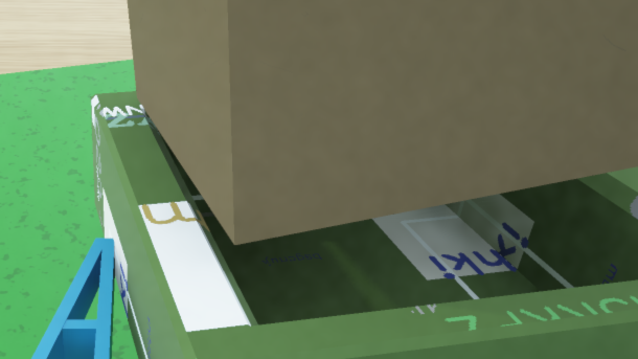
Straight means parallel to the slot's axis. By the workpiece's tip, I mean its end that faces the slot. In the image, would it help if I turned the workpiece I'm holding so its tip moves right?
No
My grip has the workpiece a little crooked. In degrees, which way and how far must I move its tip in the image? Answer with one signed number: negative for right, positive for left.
6°
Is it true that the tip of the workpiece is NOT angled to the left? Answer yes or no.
yes
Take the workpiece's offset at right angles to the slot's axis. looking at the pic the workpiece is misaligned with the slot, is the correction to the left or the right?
to the right
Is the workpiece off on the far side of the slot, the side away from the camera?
Yes
